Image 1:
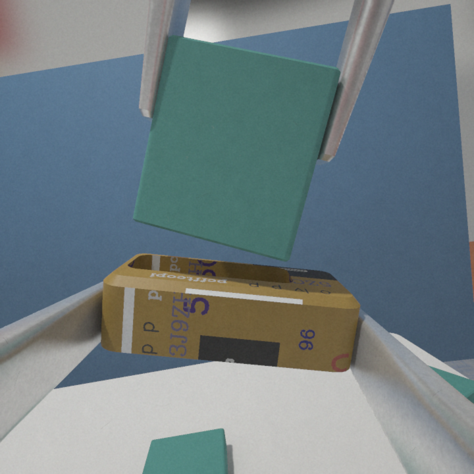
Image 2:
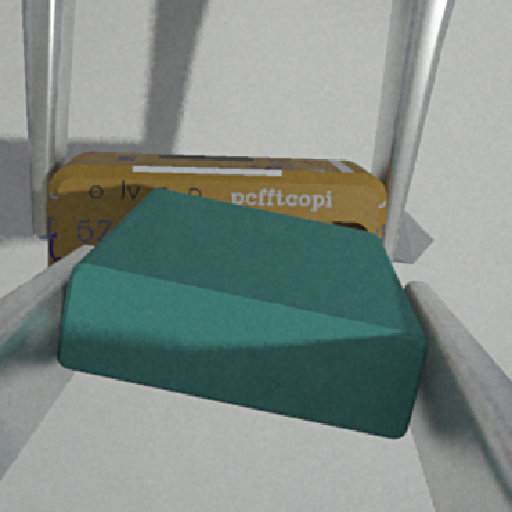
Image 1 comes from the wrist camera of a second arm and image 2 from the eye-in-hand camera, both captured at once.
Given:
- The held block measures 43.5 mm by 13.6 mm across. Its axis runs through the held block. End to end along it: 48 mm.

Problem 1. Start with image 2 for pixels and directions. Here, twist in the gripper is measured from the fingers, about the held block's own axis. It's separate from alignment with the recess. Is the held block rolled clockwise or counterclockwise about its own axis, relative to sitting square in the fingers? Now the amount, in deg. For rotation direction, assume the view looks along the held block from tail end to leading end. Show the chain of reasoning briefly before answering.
Across its leading end, its midline runs from (149, 221) to (370, 268)
Square in the fingers, that would run from (147, 232) to (372, 256)
So it's rolled about 6° clockwise
So: Clockwise, 6 deg
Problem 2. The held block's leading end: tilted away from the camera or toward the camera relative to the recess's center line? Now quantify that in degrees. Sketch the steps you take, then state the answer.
Leading end at (259, 244)
30 mm back along its center line: (249, 301)
If it were straight, that would be at (277, 301)
The difference has a component of 7.3 px toward the camera
At about 6.62 px/mm, that's 7.3 / 6.62 = 1.1 mm
Its tail end leans asin(1.1 / 30) = 2° that way, so its leading end points away from the camera
So: Away, 2 deg
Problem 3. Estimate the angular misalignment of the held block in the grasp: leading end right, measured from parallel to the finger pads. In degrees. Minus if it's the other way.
0
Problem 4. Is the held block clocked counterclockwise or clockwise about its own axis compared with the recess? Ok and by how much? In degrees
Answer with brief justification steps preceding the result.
Across its leading end, its midline runs from (149, 221) to (370, 268)
Matched to the recess, that would run from (147, 238) to (373, 251)
So it's rolled about 9° clockwise
So: Clockwise, 9 deg
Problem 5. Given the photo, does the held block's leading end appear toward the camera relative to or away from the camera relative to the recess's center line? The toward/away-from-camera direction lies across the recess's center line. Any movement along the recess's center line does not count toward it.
Toward
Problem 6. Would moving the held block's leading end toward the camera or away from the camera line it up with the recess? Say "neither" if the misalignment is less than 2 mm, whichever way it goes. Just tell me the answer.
Away
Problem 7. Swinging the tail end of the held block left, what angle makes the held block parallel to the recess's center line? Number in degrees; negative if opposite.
-8
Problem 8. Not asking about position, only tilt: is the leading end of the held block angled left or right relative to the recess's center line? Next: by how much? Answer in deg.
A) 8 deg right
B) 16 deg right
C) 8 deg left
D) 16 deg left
A
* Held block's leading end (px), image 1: (212, 238)
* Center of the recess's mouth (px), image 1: (212, 267)
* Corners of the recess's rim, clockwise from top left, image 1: (123, 267), (141, 253), (285, 268), (295, 284)
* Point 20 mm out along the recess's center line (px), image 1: (218, 202)
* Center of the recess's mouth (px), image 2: (252, 263)
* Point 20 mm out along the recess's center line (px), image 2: (261, 297)
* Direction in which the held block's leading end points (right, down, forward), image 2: [0.05, -0.14, 0.99]
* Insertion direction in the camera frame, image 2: [-0.09, -0.14, 0.99]
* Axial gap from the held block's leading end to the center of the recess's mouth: 10.3 mm
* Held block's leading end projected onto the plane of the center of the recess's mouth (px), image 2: (255, 230)
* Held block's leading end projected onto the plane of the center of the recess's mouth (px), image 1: (209, 273)
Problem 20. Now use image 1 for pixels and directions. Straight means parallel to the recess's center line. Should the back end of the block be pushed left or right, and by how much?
Left, 8°
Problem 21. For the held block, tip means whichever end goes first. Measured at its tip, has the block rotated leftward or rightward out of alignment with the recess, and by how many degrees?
Leftward, 8°
